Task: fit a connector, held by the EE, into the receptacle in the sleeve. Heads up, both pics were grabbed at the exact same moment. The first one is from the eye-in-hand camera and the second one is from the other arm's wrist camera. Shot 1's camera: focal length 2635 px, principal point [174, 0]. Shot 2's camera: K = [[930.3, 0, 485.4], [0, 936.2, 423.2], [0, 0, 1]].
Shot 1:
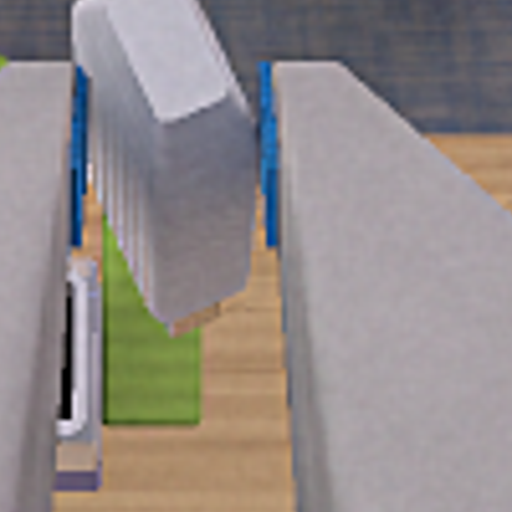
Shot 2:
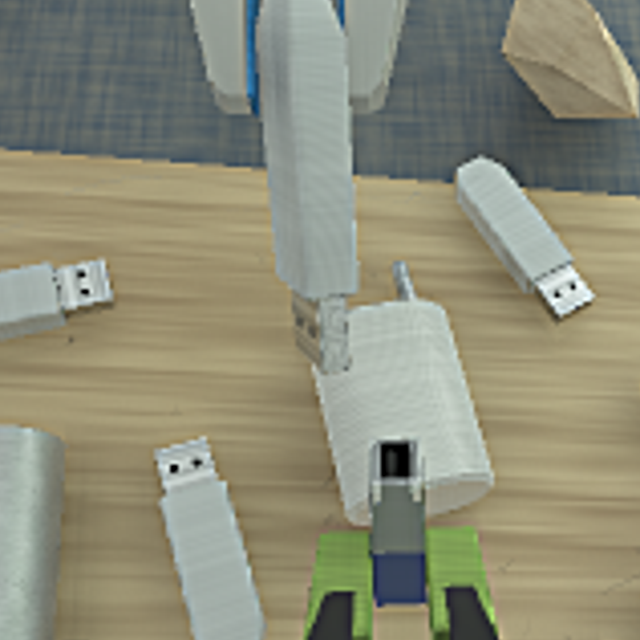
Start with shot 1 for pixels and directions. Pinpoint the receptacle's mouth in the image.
[44, 350]
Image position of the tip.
[166, 263]
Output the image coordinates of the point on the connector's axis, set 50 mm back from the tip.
[166, 61]
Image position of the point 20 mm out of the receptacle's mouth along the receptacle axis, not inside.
[33, 294]
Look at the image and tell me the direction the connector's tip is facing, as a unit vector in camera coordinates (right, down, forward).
[0.00, 0.35, 0.94]
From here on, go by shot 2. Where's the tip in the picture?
[322, 359]
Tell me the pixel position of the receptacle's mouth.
[395, 460]
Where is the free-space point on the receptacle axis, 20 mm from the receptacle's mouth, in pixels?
[391, 349]
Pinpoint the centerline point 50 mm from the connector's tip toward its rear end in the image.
[296, 5]
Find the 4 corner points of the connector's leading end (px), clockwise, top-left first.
[295, 349], [321, 344], [350, 370], [322, 375]
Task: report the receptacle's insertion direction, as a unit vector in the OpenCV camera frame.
[-0.01, 0.90, 0.44]
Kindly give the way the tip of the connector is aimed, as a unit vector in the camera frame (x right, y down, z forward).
[-0.01, 0.89, 0.45]
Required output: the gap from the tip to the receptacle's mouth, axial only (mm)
20 mm
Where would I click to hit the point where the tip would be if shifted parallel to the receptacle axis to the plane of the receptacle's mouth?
[330, 470]
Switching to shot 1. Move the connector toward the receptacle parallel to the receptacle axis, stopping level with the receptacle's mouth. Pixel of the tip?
[166, 320]
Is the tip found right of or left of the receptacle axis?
Right
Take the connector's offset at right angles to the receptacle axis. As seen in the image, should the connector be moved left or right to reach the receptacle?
Left
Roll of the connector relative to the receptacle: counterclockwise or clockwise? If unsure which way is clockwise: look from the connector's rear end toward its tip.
Counterclockwise
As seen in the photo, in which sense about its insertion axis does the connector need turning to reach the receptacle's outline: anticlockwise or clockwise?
clockwise
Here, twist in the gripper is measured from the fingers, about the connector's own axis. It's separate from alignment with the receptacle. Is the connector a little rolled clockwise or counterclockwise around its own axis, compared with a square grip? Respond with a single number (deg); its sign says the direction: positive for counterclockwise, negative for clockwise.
24
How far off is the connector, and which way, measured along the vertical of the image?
3 mm toward the top
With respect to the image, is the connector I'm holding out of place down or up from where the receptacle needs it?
up
